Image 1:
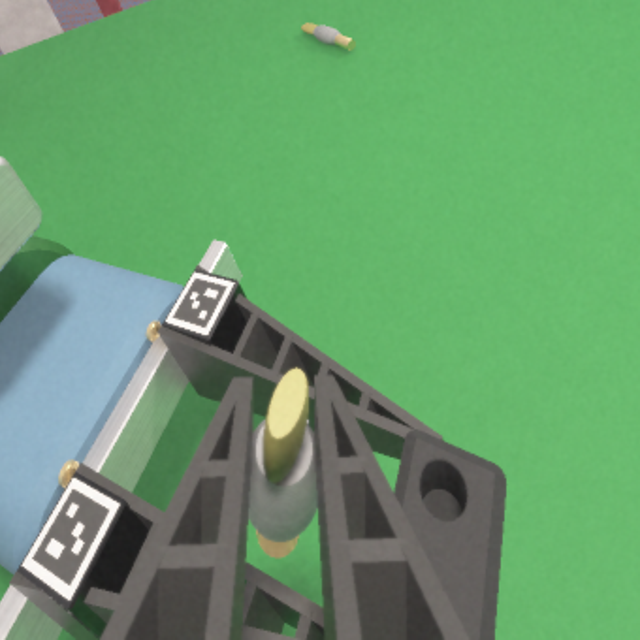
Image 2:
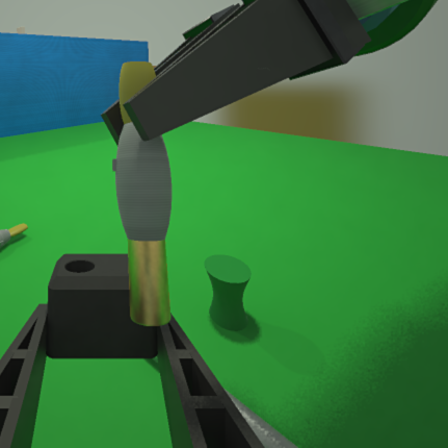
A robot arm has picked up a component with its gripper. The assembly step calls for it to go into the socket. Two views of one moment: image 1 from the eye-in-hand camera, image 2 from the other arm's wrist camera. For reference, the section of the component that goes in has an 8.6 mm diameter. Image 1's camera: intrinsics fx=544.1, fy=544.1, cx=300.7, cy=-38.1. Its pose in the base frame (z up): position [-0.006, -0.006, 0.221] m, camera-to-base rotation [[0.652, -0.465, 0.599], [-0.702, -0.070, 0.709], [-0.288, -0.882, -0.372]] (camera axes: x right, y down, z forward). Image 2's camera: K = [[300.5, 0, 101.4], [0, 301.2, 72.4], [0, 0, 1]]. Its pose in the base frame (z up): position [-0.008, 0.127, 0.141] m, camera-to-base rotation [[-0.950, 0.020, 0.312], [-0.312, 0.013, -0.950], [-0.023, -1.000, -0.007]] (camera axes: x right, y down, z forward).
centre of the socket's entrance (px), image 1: [443, 488]
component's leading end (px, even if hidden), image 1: [278, 525]
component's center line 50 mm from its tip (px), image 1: [286, 425]
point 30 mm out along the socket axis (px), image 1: [445, 417]
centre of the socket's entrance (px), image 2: [79, 265]
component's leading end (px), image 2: [150, 318]
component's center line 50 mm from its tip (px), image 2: [138, 92]
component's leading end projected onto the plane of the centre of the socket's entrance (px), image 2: [150, 322]
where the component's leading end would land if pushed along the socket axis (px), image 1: [278, 527]
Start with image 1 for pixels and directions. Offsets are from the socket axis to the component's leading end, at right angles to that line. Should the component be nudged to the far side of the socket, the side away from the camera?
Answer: Yes
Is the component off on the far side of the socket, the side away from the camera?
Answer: No
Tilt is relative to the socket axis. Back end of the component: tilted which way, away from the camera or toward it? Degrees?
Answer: Toward the camera, 5°
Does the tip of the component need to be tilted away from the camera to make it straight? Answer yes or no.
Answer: no
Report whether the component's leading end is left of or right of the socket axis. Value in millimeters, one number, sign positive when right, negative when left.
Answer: -32.8
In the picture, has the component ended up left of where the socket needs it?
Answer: Yes
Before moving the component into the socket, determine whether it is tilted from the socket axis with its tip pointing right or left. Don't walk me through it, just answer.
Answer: left
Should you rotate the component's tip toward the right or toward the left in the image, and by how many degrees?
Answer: Toward the right, 9°
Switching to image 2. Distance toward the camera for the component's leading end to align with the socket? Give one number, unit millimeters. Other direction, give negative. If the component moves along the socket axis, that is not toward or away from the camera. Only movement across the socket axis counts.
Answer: -27.7
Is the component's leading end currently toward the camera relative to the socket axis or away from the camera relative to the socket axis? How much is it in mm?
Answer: toward, 27.7 mm
